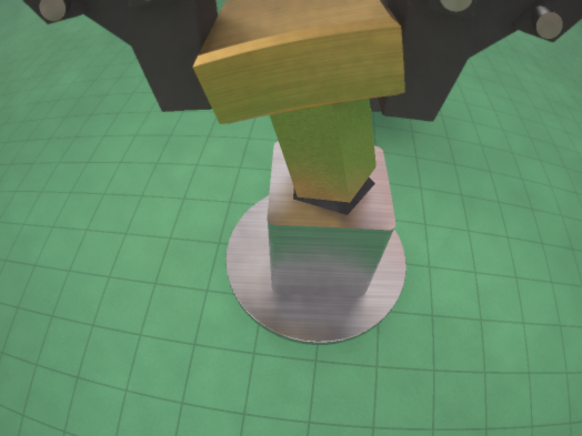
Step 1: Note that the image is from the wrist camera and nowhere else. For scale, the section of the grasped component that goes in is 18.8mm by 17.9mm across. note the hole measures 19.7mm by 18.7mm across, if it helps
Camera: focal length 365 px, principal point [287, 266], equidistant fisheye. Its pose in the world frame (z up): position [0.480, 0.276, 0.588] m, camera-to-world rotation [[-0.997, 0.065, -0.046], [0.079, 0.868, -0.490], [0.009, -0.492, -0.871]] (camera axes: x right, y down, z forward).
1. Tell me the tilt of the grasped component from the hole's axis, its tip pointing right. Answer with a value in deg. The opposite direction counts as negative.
14.4
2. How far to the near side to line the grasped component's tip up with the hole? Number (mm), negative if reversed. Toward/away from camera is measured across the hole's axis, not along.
0.2
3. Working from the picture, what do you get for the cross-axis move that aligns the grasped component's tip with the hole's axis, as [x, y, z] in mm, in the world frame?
[0.1, 0.2, 0.0]
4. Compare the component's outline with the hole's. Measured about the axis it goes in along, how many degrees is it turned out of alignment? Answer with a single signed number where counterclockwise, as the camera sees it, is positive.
+1.9 degrees
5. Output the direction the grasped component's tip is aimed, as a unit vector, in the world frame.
[-0.24, 0.05, -0.97]
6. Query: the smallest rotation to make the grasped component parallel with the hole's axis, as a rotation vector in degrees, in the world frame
[-3, -14, 0]
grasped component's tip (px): [332, 172]
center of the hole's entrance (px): [331, 180]
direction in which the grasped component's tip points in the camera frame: [0.24, 0.51, 0.83]
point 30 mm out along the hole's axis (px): [347, 64]
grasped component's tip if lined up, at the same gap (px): [332, 173]
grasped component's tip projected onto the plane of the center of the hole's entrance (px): [331, 179]
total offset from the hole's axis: 0.2 mm
